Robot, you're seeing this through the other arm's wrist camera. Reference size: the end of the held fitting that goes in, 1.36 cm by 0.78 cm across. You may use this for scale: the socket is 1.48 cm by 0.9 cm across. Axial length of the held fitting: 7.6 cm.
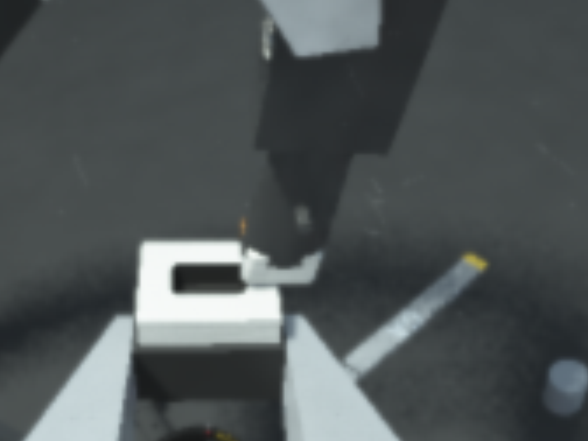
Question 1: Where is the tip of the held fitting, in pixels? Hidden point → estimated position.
(276, 267)
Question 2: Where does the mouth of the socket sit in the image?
(208, 278)
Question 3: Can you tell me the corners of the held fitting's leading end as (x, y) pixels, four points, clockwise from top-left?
(241, 250), (307, 251), (311, 284), (243, 283)
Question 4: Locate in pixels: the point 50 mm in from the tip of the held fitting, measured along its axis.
(333, 74)
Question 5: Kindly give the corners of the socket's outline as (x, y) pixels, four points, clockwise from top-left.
(170, 262), (246, 261), (248, 294), (169, 295)
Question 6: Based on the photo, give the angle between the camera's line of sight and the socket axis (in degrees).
45°
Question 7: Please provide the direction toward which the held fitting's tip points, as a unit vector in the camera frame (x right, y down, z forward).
[-0.12, 0.63, 0.77]
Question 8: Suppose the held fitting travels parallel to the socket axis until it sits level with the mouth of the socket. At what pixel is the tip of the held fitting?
(275, 276)
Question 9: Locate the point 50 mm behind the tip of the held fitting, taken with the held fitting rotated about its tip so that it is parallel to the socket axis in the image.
(291, 28)
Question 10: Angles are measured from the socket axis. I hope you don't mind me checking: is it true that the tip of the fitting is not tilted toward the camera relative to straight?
Yes
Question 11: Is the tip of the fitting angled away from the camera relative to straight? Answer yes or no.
yes
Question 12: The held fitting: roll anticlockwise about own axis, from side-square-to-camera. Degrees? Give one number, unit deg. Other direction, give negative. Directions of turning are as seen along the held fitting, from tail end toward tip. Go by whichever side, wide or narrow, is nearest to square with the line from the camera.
19
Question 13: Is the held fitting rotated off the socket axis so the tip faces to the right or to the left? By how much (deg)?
Left, 6°
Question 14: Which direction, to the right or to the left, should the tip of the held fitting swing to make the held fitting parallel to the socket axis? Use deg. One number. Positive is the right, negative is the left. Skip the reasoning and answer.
6
